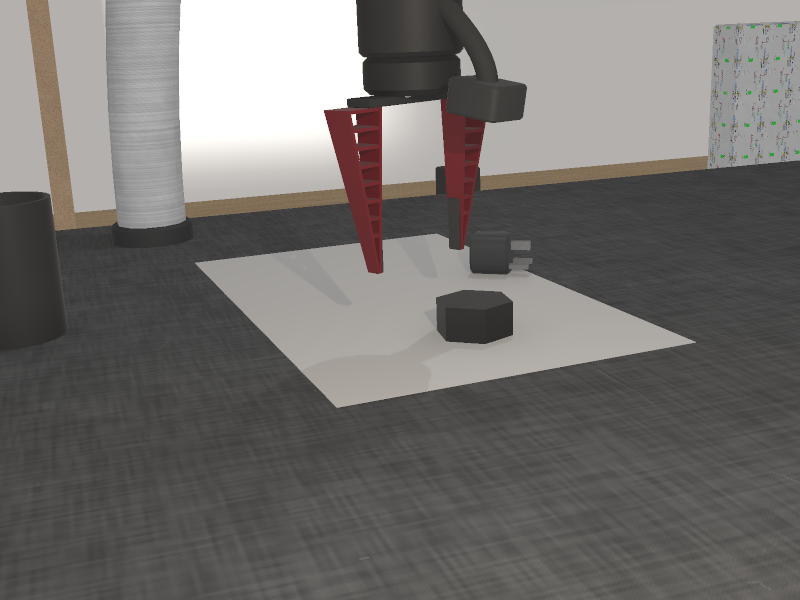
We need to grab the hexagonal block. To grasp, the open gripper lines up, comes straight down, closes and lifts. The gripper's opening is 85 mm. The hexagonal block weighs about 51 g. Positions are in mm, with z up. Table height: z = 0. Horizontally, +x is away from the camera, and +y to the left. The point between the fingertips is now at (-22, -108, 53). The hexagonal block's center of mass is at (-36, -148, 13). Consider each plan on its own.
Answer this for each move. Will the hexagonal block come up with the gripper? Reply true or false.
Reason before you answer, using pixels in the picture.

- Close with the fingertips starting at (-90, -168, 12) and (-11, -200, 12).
Open fingertips: (507, 338) and (539, 305)
Their height above the table: 12 mm
Way in: clear.
Between the pads: nothing. They close 4 mm to the side of it.
Answer: false

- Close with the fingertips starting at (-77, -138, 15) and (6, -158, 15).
Open fingertips: (463, 329) and (483, 297)
Their height above the table: 15 mm
Way in: clear.
The fingers overlap it by 11 mm from their tips.
Width at the pads: 50 mm
Once gripped, the pads press on it about 5° from head-on.
Weight: about 51 g
Center of mass: (474, 316), 0 mm horizontally from the middle of where it's gripped
The pads can hold that.
Answer: true

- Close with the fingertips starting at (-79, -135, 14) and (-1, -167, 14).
Open fingertips: (459, 332) and (494, 300)
Their height above the table: 14 mm
Way in: clear.
The fingers overlap it by 11 mm from their tips.
Width at the pads: 50 mm
Once gripped, the pads press on it head-on.
Weight: about 51 g
Center of mass: (474, 316), 4 mm horizontally from the middle of where it's gripped
The pads can hold that.
Answer: true

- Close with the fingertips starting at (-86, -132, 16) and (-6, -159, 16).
Open fingertips: (455, 333) and (484, 301)
Their height above the table: 16 mm
Way in: clear.
The fingers overlap it by 10 mm from their tips.
Width at the pads: 49 mm
Once gripped, the pads press on it head-on.
Weight: about 51 g
Center of mass: (474, 316), 0 mm horizontally from the middle of where it's gripped
The pads can hold that.
Answer: true

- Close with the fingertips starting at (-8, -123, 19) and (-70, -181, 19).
Open fingertips: (437, 299) and (523, 319)
Their height above the table: 19 mm
Way in: clear.
The fingers overlap it by 7 mm from their tips.
Width at the pads: 50 mm
Once gripped, the pads press on it head-on.
Weight: about 51 g
Center of mass: (474, 316), 0 mm horizontally from the middle of where it's gripped
The pads can hold that.
Answer: true

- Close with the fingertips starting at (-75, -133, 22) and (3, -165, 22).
Open fingertips: (456, 319) and (492, 289)
Their height above the table: 22 mm
Way in: clear.
The fingers overlap it by 4 mm from their tips.
Width at the pads: 50 mm
Once gripped, the pads press on it head-on.
Weight: about 51 g
Center of mass: (474, 316), 1 mm horizontally from the middle of where it's gripped
The pads can hold that.
Answer: true

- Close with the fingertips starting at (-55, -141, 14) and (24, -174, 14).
Open fingertips: (466, 322) and (500, 292)
Their height above the table: 14 mm
Way in: a finger hits the hexagonal block at (459, 307).
Answer: false

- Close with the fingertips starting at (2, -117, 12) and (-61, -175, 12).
Open fingertips: (430, 304) and (513, 325)
Their height above the table: 12 mm
Way in: clear.
The fingers overlap it by 14 mm from their tips.
Width at the pads: 49 mm
Once gripped, the pads press on it head-on.
Weight: about 51 g
Center of mass: (474, 316), 3 mm horizontally from the middle of where it's gripped
The pads can hold that.
Answer: true
